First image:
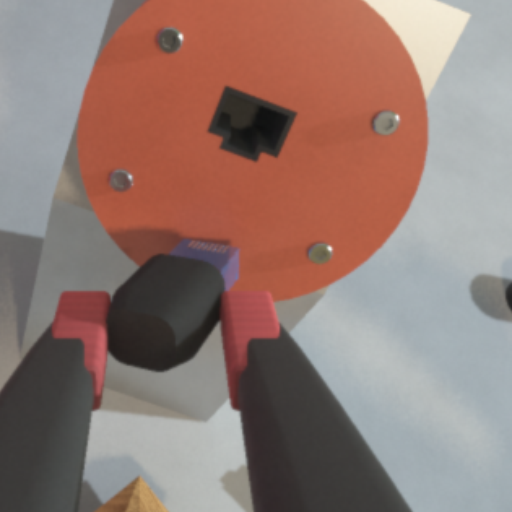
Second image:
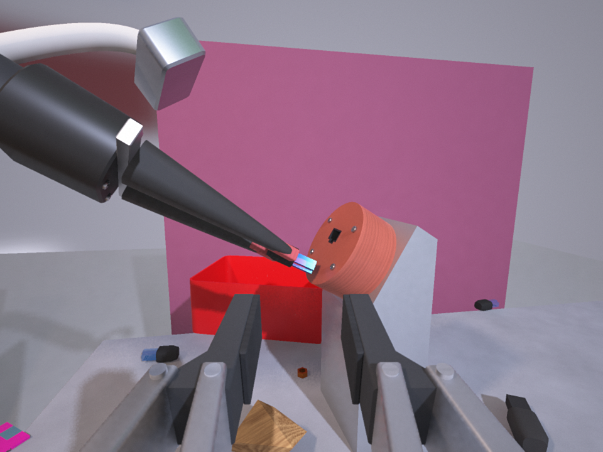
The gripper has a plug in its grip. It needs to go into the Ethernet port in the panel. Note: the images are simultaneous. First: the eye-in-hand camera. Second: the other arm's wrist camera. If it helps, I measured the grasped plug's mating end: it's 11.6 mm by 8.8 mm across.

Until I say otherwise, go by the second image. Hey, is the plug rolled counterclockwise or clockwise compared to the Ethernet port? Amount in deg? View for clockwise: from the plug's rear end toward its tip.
counterclockwise, 20°
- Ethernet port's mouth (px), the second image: x=334, y=234

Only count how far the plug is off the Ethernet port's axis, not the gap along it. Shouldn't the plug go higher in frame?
Yes
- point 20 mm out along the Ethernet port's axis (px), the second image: x=312, y=221
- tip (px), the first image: x=211, y=257
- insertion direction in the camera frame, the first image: [0.08, -0.42, 0.90]
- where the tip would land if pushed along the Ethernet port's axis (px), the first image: x=211, y=251
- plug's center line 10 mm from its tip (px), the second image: x=301, y=261
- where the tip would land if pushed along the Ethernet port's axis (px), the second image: x=317, y=268

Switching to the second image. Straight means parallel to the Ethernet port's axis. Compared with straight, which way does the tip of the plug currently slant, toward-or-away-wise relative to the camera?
Toward the camera

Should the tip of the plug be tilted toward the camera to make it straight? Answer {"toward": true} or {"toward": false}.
{"toward": false}
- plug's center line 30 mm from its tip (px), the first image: x=151, y=327
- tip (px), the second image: x=313, y=267
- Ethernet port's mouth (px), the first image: x=251, y=122

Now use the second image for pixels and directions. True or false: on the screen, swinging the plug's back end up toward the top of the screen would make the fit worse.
False

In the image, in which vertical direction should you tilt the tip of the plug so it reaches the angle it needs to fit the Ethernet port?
Down
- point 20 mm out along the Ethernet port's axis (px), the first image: x=255, y=153

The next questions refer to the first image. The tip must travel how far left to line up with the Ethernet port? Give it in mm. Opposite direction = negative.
-7.9
